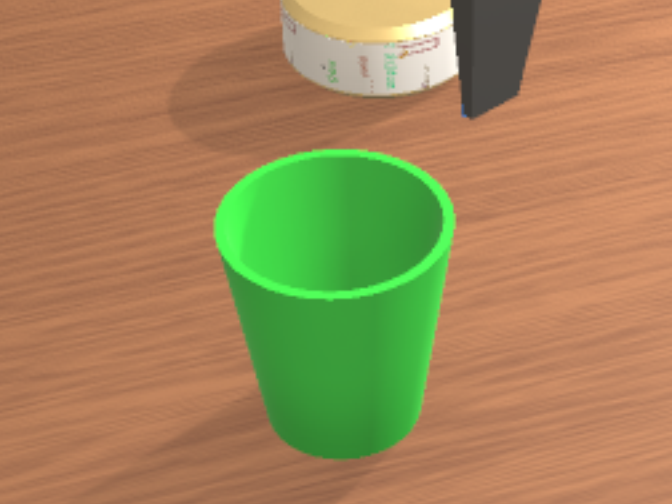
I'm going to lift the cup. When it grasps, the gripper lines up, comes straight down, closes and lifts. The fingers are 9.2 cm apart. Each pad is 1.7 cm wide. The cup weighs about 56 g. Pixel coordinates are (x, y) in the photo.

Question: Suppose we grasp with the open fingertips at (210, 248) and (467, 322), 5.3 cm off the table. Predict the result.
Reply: It's held firmly, and lifts cleanly.
